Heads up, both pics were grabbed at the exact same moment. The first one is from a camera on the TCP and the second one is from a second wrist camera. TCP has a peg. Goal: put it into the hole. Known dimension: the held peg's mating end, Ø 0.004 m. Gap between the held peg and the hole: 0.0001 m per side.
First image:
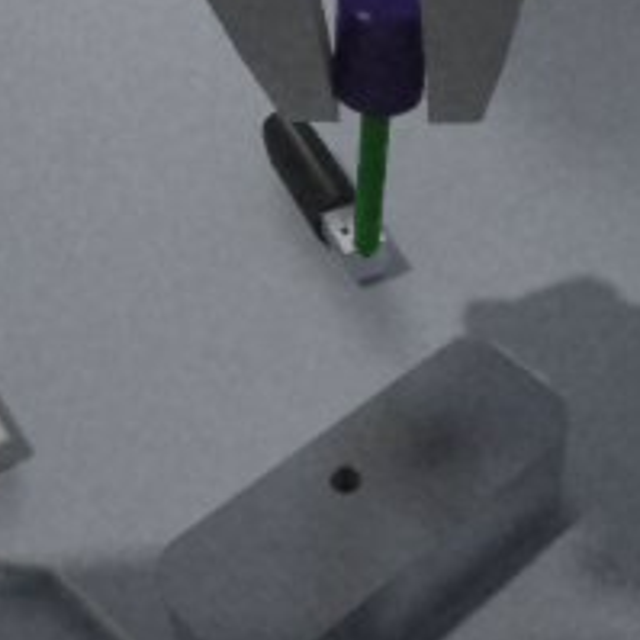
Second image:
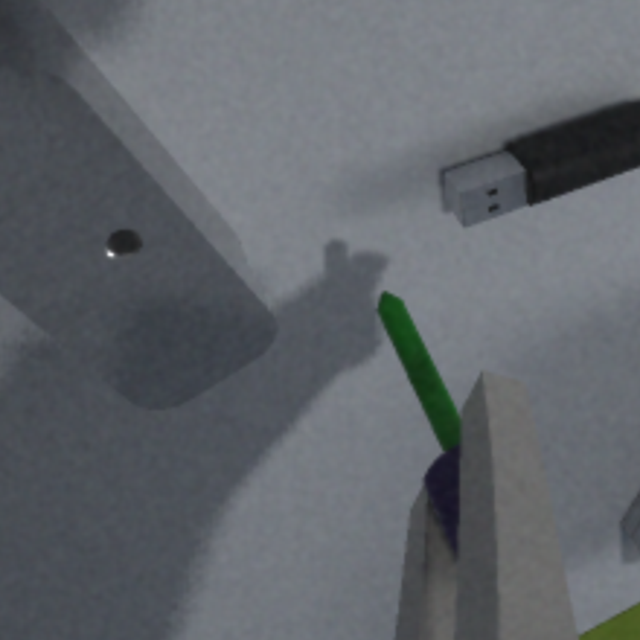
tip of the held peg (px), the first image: x=365, y=256
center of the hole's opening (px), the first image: x=346, y=479
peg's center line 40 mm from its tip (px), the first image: x=383, y=22
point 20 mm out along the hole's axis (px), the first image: x=334, y=385
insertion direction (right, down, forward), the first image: [-0.02, 0.64, 0.77]
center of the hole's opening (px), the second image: x=123, y=243
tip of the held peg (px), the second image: x=384, y=294
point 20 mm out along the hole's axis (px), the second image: x=160, y=348
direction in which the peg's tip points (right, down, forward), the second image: [-0.40, -0.73, 0.56]
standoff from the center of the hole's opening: 8 mm
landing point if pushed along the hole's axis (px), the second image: x=363, y=257
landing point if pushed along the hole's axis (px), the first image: x=368, y=295

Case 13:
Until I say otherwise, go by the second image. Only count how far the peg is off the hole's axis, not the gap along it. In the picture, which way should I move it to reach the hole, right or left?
left

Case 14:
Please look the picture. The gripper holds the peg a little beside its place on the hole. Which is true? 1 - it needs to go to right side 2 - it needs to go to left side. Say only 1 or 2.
2

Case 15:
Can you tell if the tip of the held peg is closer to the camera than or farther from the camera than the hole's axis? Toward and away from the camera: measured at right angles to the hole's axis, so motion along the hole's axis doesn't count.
farther

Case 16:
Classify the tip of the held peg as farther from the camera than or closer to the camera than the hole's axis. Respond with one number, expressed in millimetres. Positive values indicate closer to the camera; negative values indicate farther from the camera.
-21

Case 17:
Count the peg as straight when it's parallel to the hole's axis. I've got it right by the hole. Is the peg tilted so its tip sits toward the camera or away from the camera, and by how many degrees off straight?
Tip toward the camera, 6°

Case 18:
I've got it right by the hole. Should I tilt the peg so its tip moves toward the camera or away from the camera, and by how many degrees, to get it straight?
Tip away from the camera, 6°

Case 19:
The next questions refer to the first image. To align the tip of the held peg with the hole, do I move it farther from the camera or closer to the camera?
closer
